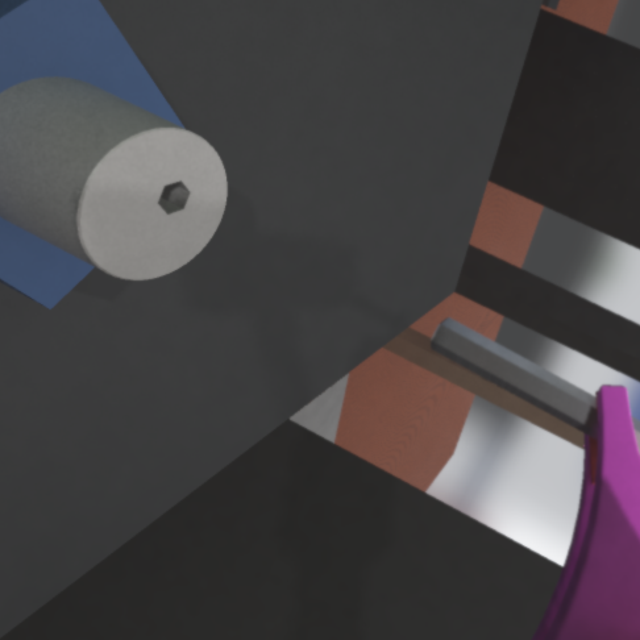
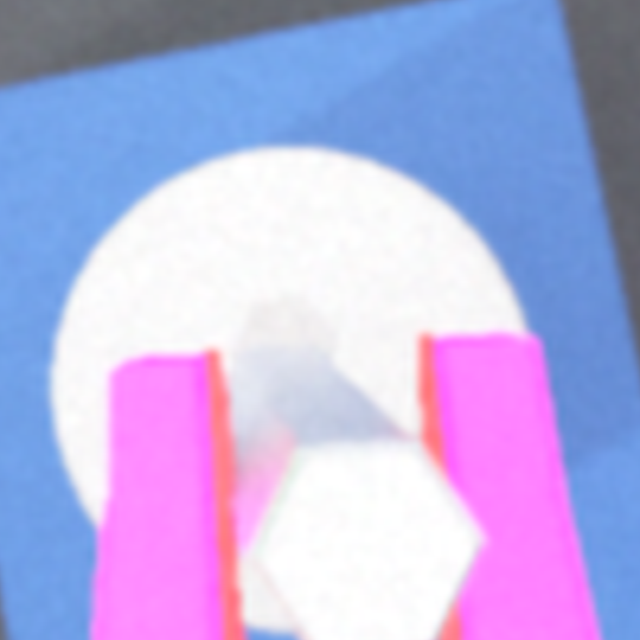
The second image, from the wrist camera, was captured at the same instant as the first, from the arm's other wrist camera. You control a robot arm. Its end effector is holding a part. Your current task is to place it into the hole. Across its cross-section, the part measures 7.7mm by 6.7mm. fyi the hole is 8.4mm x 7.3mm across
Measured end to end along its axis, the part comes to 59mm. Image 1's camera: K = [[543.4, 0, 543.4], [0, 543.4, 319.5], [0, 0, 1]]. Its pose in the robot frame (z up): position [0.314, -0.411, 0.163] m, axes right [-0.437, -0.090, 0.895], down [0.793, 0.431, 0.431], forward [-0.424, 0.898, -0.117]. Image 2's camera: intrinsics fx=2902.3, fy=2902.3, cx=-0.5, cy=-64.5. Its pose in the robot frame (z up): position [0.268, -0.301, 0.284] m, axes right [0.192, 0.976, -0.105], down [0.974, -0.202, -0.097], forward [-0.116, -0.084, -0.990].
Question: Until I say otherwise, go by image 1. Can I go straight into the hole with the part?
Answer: No. Tilt the part's rear end 2.2° toward the top of the picture and 2.4° toward the viewer, pivoting on its tip. Turn it 7.2° anticlockwise, as seen from its rear end. Move the part 1 mm toward the top of the picture. Then guide it straight in.
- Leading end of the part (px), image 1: (438, 332)
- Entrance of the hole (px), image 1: (174, 197)
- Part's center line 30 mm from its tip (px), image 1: (563, 400)
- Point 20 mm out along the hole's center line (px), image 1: (248, 234)
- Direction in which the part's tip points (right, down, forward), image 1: [-0.88, -0.47, 0.08]
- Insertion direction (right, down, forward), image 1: [-0.89, -0.43, 0.12]
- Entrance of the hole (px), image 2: (285, 343)
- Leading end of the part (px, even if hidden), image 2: (282, 409)
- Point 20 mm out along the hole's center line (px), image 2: (283, 355)
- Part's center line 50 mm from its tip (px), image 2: (348, 518)
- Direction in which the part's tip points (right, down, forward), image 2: [0.05, 0.09, 1.00]
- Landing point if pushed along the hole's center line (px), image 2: (290, 350)
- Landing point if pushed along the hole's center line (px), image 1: (173, 200)

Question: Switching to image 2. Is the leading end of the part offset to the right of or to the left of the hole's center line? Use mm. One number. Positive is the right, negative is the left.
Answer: 0
